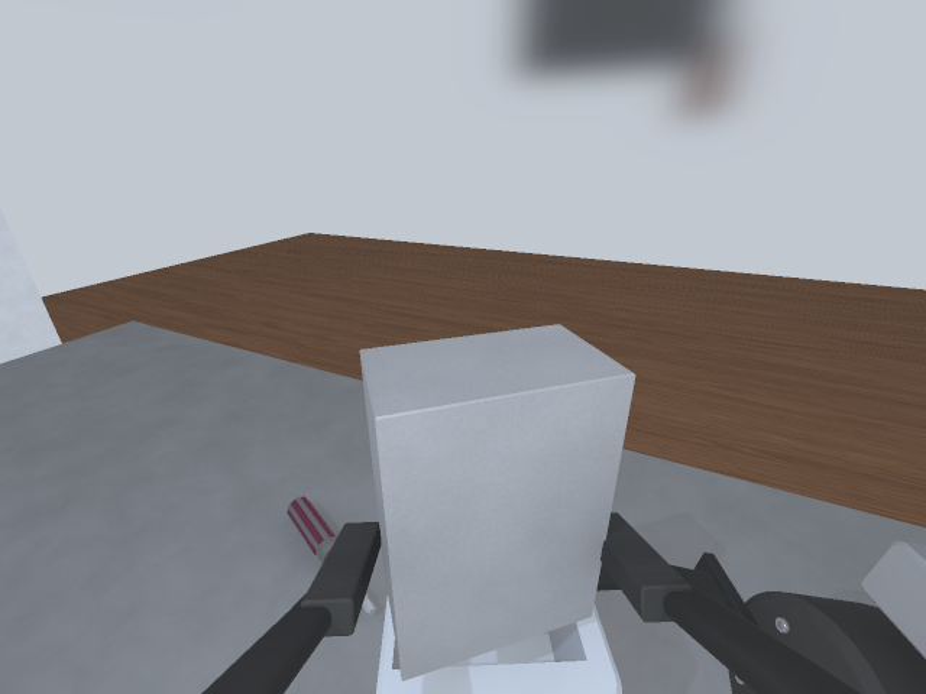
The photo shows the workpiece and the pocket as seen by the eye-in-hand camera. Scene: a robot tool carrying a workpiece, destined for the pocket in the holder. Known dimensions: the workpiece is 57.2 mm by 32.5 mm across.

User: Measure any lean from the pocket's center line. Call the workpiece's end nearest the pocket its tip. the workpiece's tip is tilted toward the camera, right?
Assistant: yes

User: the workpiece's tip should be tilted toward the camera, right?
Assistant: no

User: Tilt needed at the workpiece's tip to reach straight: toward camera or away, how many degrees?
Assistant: Away, 2°

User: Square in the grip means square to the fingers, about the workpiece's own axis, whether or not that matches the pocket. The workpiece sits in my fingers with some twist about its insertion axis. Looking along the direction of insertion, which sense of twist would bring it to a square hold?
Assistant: Clockwise

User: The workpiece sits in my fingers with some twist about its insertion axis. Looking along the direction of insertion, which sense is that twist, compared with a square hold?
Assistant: Counterclockwise

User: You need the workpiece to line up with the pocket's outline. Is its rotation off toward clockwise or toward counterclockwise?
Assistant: It's off toward counterclockwise.

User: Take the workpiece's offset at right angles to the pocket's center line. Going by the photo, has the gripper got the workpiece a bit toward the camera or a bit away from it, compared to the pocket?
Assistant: A bit toward the camera, 3.5 mm.

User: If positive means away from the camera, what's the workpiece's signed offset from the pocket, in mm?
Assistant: -3.5 mm
